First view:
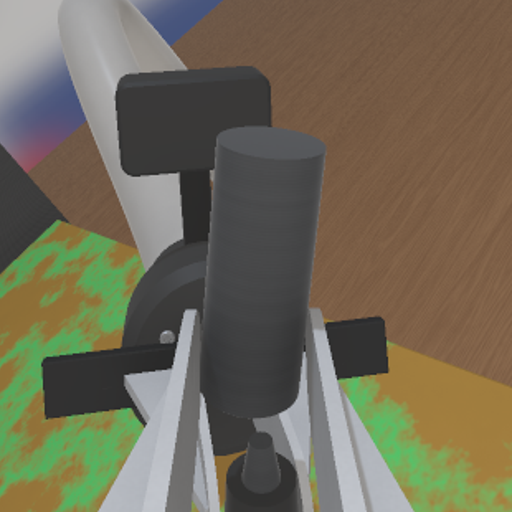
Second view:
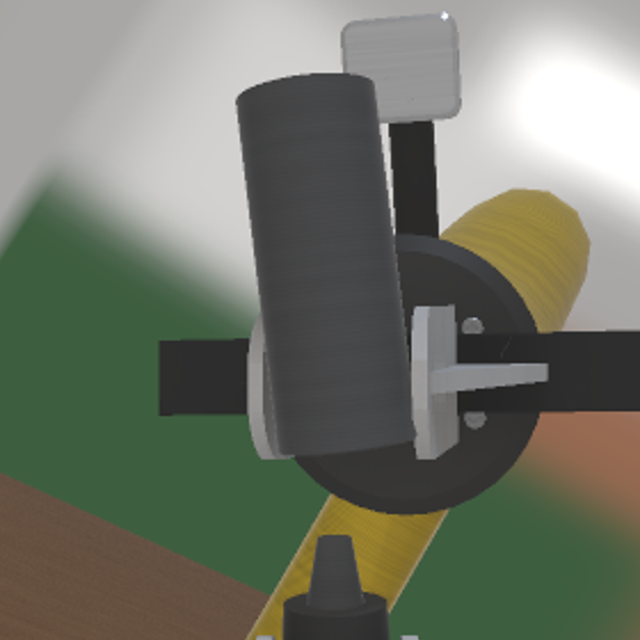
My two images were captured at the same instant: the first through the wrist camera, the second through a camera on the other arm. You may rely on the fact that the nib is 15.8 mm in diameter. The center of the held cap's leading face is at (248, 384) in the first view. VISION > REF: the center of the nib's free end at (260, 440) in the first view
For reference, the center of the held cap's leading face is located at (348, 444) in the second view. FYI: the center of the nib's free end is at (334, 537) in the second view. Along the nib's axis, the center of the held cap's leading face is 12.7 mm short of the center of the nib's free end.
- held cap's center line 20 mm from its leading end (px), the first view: (257, 290)
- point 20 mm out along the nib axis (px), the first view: (259, 352)
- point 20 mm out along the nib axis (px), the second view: (331, 391)
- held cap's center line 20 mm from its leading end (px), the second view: (330, 300)
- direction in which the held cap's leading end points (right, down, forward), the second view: [0.12, 0.99, -0.04]
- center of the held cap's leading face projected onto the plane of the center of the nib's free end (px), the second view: (350, 538)
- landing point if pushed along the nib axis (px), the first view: (249, 439)
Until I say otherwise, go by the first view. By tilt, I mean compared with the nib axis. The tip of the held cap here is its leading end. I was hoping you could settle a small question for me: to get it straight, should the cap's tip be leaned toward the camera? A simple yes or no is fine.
No
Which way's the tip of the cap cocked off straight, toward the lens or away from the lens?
Toward
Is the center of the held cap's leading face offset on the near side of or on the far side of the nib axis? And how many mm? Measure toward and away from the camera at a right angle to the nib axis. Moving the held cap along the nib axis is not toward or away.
0.2 mm to the far side
